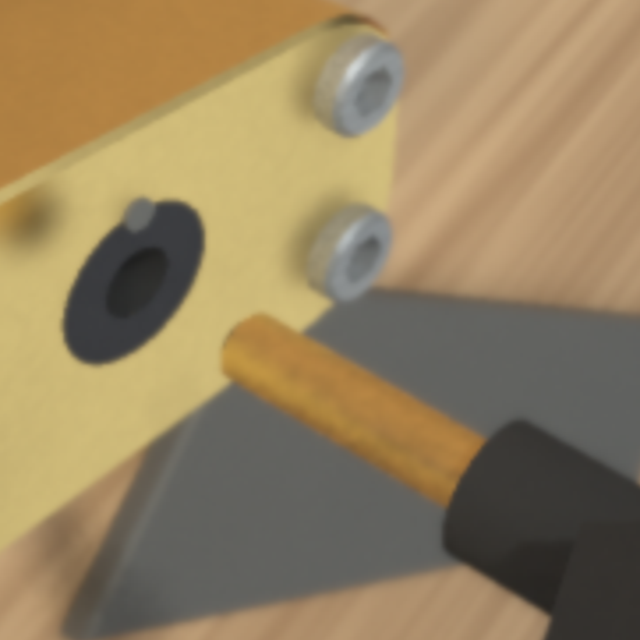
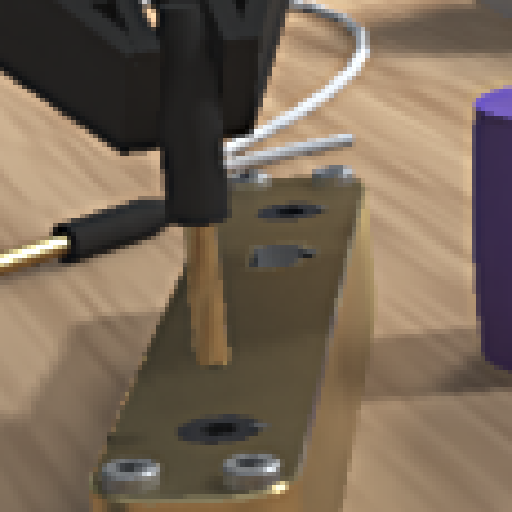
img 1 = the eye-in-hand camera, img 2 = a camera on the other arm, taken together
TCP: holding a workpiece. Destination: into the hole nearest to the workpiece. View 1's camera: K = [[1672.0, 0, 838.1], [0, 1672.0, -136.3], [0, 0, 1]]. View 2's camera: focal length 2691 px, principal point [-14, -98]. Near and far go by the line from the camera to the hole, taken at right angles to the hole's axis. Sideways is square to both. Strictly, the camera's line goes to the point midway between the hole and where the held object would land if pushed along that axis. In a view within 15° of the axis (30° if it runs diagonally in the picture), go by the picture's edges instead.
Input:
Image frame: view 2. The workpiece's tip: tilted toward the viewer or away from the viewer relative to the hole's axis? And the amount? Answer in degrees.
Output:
0°

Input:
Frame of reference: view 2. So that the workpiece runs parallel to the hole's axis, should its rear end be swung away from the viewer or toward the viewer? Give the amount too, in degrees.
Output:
0°

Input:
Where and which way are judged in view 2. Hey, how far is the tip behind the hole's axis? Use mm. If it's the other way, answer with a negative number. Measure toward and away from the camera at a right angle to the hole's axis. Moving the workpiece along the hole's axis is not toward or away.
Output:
0

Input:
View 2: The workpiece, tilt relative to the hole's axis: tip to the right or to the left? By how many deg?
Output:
0°
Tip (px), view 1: [239, 340]
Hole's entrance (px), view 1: [136, 281]
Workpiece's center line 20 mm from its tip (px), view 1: [518, 504]
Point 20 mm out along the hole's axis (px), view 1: [399, 434]
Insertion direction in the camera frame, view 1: [-0.87, -0.33, 0.36]
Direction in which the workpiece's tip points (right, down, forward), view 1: [-0.87, -0.33, 0.36]
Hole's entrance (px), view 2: [219, 429]
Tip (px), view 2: [213, 364]
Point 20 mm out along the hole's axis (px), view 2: [203, 268]
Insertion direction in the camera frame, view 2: [0.11, 0.99, 0.13]
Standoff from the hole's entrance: 8 mm
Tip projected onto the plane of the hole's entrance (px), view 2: [219, 429]
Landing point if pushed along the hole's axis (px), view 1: [136, 281]
